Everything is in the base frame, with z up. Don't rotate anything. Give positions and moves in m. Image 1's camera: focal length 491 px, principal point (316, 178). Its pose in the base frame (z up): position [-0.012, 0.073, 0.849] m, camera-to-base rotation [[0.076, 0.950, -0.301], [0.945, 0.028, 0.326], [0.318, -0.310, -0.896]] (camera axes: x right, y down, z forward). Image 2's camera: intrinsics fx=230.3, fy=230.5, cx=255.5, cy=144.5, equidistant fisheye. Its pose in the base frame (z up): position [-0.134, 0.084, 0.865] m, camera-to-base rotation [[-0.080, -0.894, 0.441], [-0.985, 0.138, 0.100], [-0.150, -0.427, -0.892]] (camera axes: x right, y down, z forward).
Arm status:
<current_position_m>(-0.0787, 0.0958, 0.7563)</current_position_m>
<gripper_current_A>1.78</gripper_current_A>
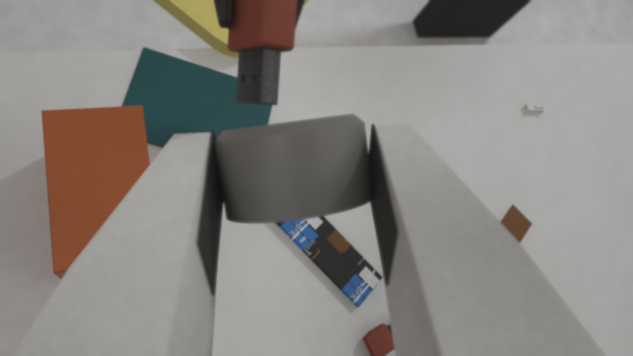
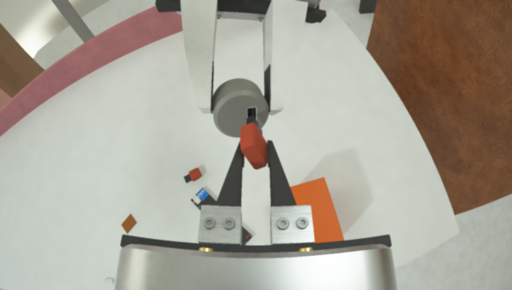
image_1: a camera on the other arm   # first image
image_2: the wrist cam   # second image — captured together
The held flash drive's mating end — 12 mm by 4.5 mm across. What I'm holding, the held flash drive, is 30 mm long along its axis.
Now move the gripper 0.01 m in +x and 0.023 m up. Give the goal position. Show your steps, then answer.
Now at (-0.0787, 0.0958, 0.7563)
Move by (0.0100, 0.0000, 0.0230)
x: -0.0787 + 0.0100 = -0.0687
y: 0.0958 + 0.0000 = 0.0958
z: 0.7563 + 0.0230 = 0.7793
=> (-0.0687, 0.0958, 0.7793)
